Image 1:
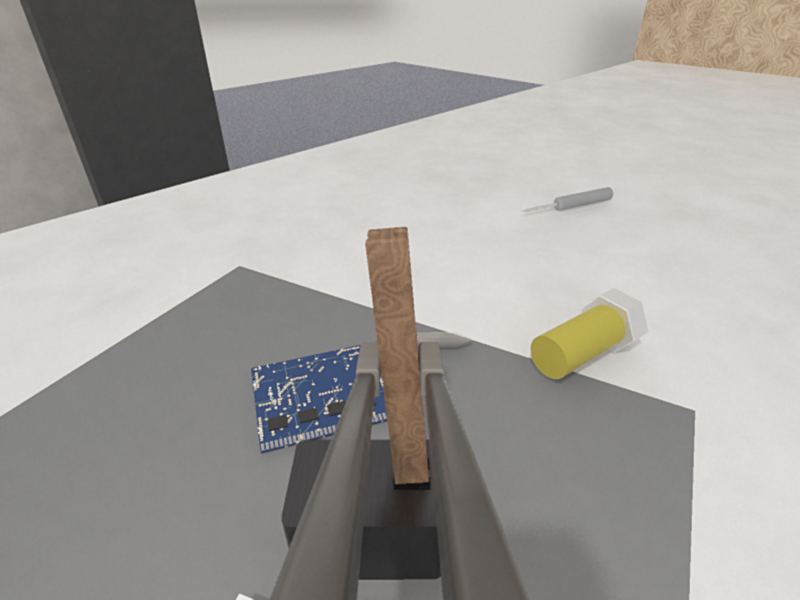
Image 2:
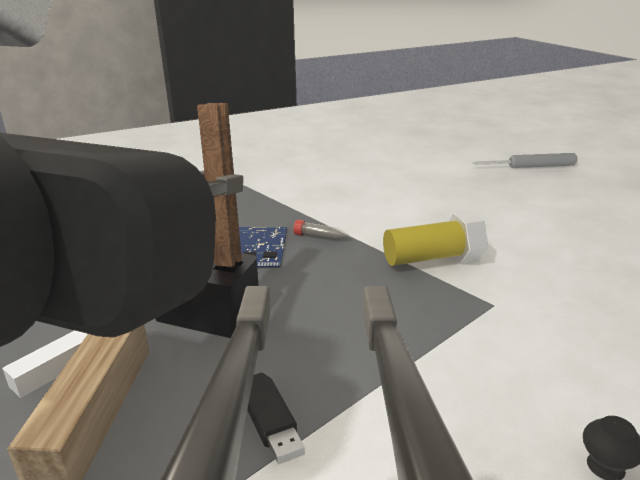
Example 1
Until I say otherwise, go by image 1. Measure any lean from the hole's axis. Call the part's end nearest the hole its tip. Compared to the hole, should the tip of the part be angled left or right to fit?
Left.

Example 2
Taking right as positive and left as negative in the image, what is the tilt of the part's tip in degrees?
5°

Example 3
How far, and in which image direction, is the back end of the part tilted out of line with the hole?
5° to the left

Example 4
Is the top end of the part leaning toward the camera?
No

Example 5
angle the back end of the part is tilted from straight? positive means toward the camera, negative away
-9°

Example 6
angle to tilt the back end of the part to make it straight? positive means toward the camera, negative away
+9°
